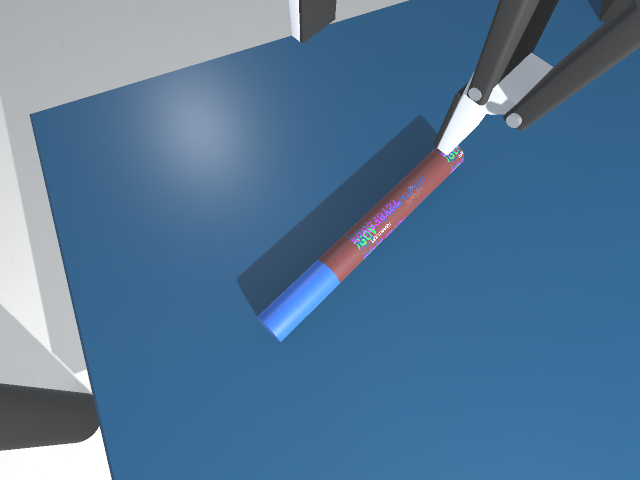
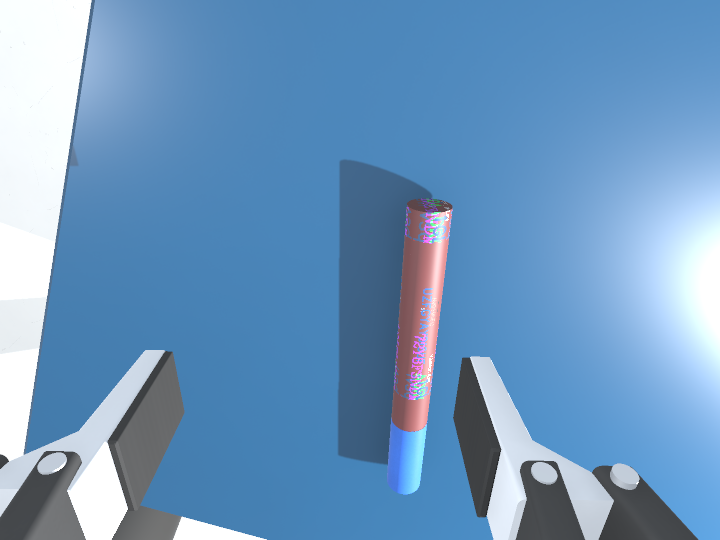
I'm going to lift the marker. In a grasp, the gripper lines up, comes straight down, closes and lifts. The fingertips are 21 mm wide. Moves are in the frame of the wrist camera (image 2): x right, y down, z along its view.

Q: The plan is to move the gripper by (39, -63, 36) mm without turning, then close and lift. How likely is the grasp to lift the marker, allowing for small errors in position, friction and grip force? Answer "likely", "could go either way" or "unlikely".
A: likely

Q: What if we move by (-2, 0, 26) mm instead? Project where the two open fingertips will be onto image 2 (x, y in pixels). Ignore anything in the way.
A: (203, 363) and (433, 367)

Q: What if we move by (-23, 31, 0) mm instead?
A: (96, 496) and (374, 501)

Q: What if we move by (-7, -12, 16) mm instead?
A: (177, 332) and (424, 337)

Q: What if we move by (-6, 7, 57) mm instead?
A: (220, 363) and (411, 367)

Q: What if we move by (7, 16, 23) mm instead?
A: (230, 413) and (464, 418)

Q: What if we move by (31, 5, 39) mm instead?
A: (308, 368) and (519, 373)
